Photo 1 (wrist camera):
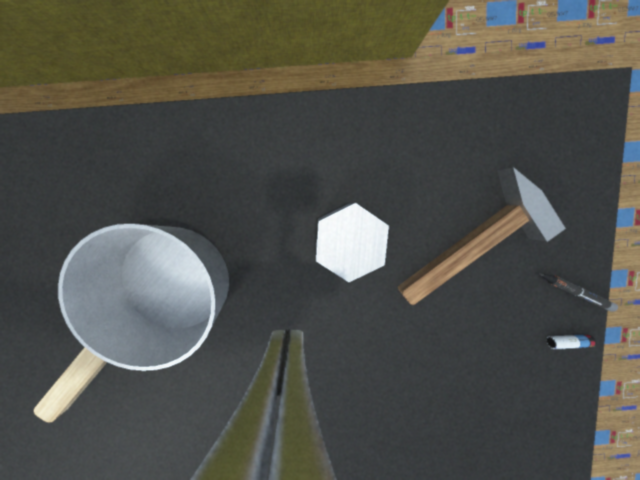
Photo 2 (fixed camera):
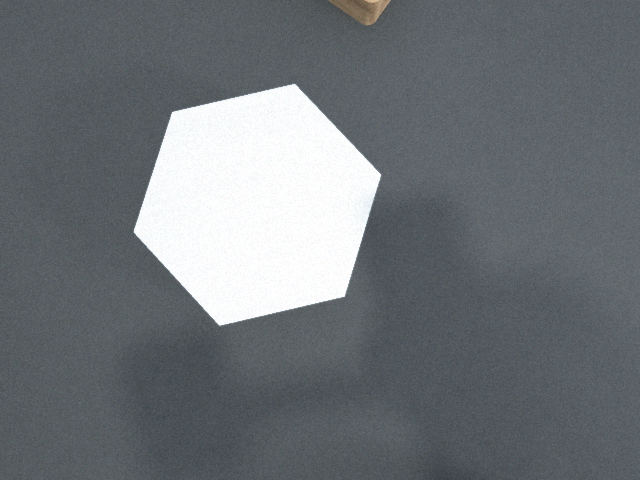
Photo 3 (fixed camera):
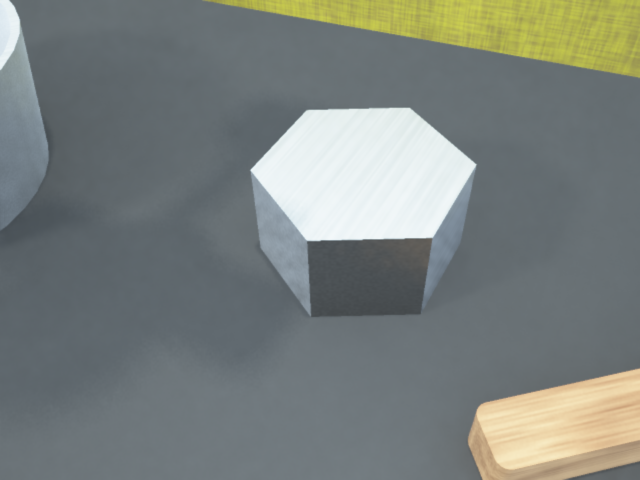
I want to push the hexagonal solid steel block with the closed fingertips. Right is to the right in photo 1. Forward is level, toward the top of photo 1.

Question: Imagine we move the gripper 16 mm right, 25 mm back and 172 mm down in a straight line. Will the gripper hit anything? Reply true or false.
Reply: false
